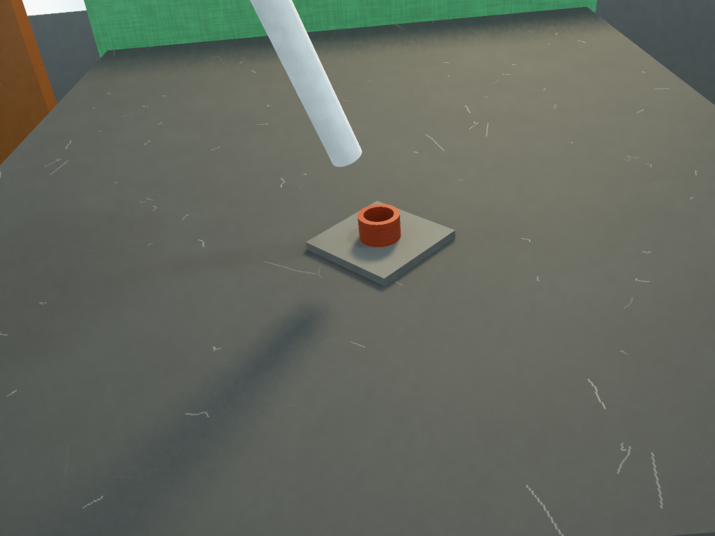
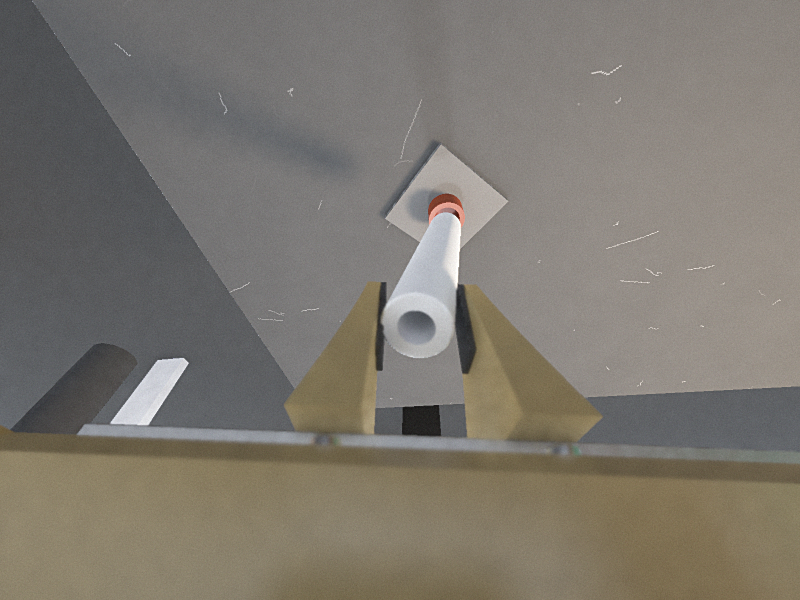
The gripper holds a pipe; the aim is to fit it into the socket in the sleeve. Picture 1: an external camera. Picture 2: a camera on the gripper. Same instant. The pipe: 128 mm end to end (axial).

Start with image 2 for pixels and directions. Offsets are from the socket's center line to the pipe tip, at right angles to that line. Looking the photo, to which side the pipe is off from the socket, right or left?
Left

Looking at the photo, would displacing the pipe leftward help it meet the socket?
No

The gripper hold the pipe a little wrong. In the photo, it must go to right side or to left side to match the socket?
Right side

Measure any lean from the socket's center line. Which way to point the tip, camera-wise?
Toward the camera.

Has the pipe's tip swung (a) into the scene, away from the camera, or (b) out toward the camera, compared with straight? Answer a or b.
a

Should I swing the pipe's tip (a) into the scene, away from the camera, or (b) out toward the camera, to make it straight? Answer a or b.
b

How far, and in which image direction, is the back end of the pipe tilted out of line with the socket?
4.8° to the left

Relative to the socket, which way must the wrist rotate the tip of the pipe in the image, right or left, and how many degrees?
Left, 4.8 degrees

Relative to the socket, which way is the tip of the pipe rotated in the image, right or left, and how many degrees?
Right, 4.8 degrees

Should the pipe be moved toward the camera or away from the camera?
away from the camera
